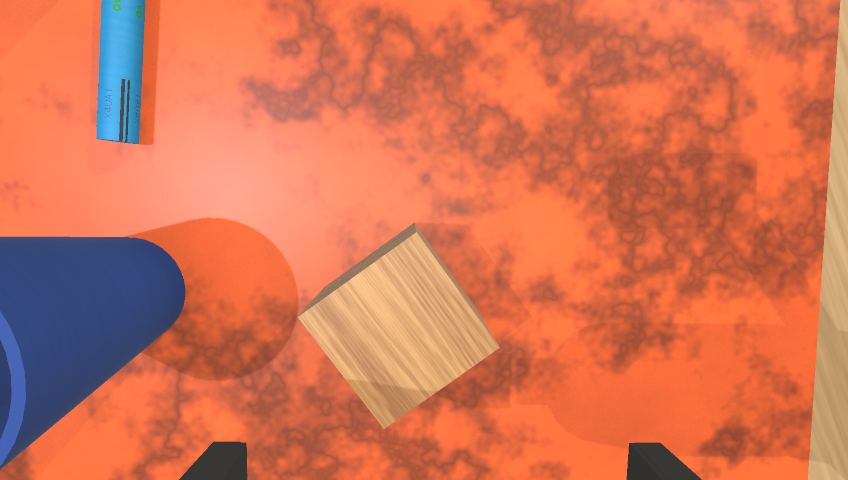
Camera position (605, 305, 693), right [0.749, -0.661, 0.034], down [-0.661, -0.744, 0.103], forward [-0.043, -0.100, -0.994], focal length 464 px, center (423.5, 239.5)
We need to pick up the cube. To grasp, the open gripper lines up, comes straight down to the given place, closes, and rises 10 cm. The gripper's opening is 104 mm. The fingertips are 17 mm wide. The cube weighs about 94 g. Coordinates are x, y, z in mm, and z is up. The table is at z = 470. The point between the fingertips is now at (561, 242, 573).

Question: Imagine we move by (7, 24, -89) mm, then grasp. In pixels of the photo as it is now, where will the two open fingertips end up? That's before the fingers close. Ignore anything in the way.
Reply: (289, 308) and (516, 311)

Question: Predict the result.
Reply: It's held firmly, and lifts cleanly.

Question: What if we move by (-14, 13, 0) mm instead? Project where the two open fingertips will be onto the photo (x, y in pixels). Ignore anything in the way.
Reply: (175, 472) and (558, 472)

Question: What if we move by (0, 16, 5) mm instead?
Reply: (196, 441) and (598, 441)

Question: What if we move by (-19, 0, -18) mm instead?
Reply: (222, 475) and (553, 475)
